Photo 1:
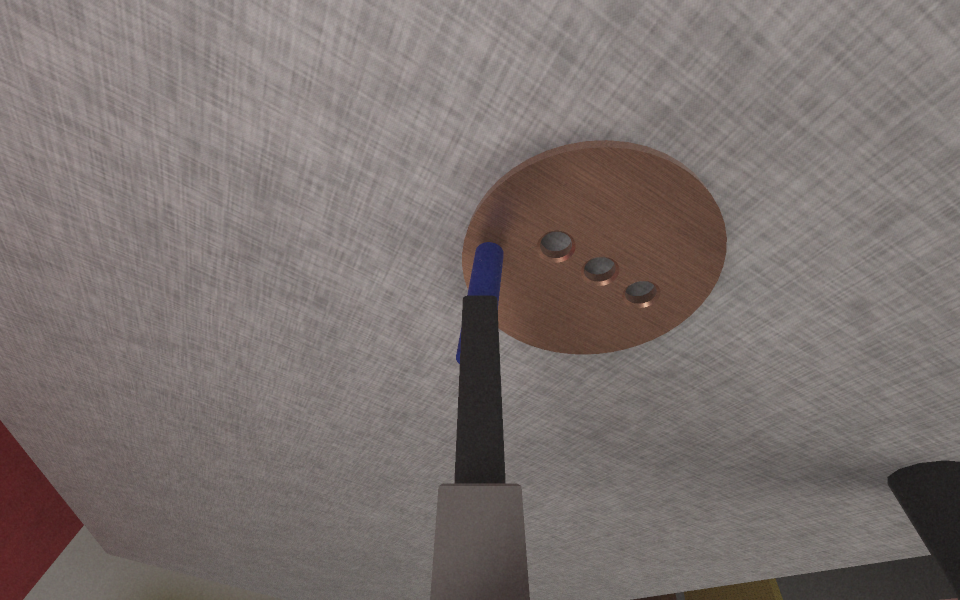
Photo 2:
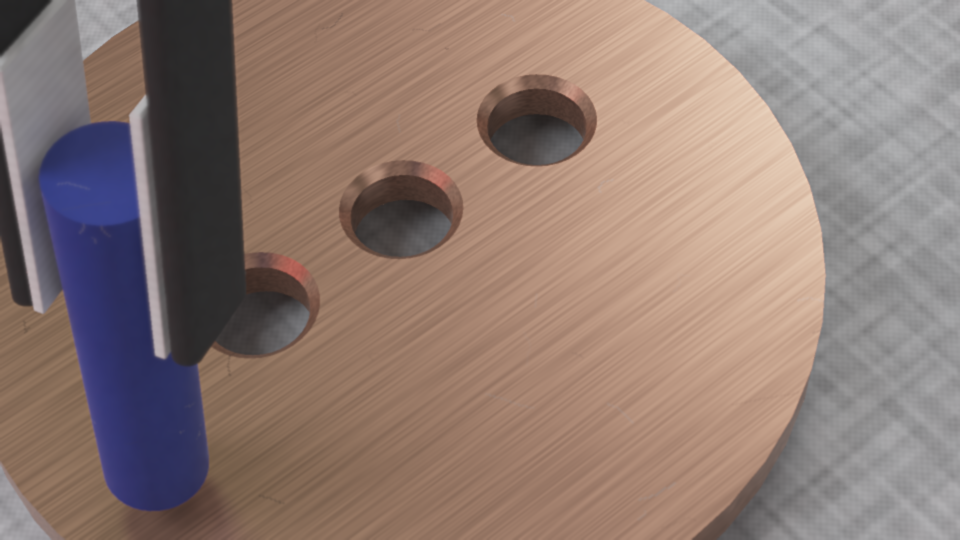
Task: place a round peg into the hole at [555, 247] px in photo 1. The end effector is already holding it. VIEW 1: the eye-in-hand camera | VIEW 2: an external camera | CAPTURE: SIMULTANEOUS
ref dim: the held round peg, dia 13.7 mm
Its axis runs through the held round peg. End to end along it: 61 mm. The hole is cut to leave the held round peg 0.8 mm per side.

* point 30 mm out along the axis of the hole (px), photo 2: (226,172)
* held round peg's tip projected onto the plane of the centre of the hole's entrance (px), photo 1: (491,245)
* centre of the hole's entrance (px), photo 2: (255,304)
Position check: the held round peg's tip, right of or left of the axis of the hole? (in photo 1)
left
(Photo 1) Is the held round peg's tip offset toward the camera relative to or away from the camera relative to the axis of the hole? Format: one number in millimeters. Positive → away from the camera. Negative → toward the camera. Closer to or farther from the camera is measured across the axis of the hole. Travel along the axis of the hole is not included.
2.2
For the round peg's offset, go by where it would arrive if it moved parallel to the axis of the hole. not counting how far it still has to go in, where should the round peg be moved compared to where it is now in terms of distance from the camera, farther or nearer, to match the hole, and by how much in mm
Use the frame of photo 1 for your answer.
nearer, 2.2 mm
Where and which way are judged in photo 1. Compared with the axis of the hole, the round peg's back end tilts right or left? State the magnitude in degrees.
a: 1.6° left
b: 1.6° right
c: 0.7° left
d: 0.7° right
b
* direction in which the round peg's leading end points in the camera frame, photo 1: [0.11, -0.73, 0.68]
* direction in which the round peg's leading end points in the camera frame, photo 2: [-0.06, 0.58, 0.81]
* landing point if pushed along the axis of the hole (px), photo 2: (164,489)
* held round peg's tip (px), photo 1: (489,253)
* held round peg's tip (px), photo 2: (156,464)
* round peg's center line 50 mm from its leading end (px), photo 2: (117,237)
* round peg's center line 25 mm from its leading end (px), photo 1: (484,290)
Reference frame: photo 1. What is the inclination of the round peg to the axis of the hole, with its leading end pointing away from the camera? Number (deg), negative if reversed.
-4.6
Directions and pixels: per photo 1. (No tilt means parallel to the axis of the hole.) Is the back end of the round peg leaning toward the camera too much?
No
